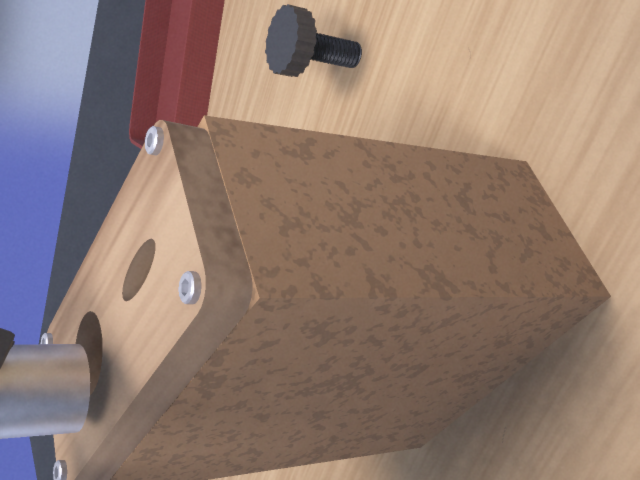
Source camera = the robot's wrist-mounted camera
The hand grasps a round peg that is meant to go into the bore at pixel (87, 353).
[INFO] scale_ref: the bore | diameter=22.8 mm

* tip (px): (76, 387)
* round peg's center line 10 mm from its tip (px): (34, 389)
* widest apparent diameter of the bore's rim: 85 px
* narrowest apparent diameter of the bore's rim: 28 px
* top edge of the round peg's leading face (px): (77, 344)
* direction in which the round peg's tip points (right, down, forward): [0.81, 0.07, 0.58]
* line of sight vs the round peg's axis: 73 deg
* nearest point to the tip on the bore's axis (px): (65, 353)
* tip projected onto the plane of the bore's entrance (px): (99, 387)

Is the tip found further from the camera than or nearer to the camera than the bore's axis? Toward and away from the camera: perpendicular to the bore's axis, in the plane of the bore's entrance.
nearer

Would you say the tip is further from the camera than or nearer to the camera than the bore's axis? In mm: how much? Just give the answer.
10.3 mm nearer
